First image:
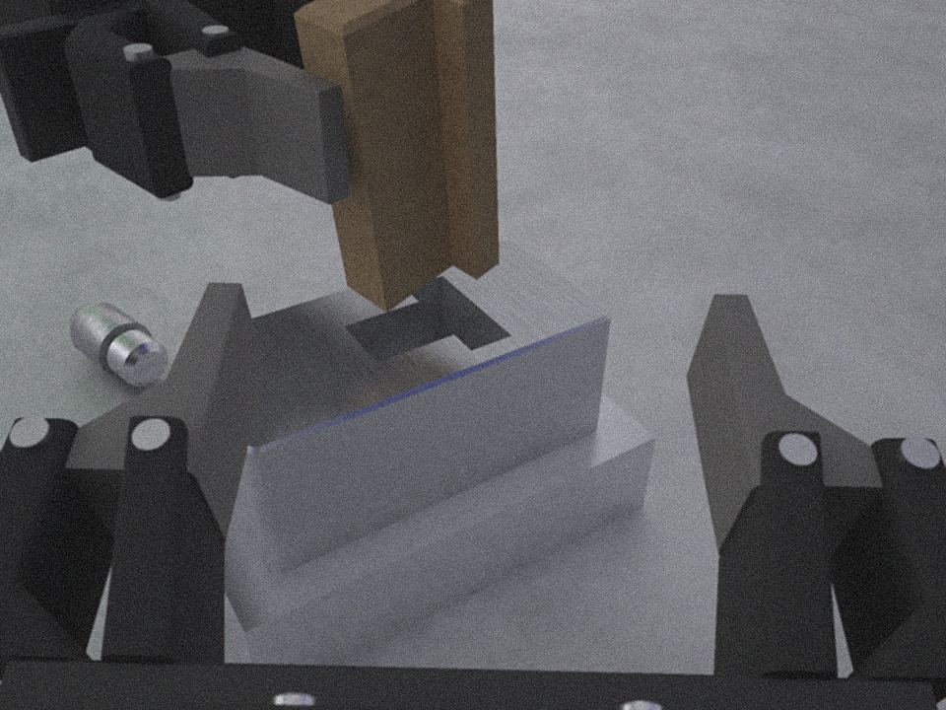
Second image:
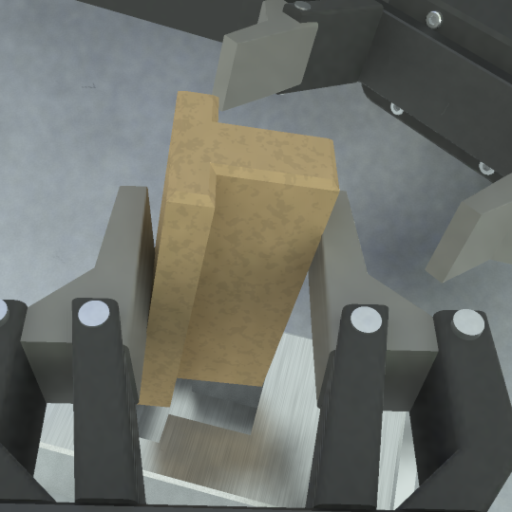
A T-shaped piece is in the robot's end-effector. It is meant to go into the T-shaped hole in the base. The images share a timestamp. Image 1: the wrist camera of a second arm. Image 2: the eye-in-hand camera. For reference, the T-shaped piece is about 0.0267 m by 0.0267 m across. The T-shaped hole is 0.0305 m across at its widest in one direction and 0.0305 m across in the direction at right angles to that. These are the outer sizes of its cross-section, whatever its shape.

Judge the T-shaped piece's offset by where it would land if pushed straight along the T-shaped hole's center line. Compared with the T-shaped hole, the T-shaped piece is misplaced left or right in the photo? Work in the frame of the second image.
Right
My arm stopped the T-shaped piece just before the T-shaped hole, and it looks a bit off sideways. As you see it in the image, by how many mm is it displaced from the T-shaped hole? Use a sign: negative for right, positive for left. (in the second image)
-1.5 mm
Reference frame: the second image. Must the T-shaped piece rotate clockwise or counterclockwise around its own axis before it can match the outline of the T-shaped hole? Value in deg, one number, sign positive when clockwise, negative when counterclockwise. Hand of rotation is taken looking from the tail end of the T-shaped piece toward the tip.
14
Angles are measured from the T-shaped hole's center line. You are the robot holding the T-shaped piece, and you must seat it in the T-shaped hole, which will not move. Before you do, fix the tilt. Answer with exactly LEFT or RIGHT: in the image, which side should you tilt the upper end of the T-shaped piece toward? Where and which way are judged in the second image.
LEFT
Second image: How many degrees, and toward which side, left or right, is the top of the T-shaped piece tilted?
10 degrees, right
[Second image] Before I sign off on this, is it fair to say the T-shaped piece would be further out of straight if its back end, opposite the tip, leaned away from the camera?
Yes
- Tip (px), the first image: x=413, y=271
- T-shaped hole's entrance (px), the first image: x=419, y=323
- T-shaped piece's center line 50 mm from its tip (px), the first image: x=387, y=57
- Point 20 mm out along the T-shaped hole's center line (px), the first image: x=417, y=246
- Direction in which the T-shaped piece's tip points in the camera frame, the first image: [0.04, 0.69, 0.72]
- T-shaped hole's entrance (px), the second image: x=196, y=387
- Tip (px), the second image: x=201, y=358
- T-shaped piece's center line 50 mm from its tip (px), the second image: x=242, y=201
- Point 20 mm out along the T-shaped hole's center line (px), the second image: x=193, y=346
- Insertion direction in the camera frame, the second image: [-0.01, 0.61, 0.79]
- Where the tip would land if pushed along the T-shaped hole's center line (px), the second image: x=202, y=387
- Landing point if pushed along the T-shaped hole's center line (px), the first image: x=415, y=326
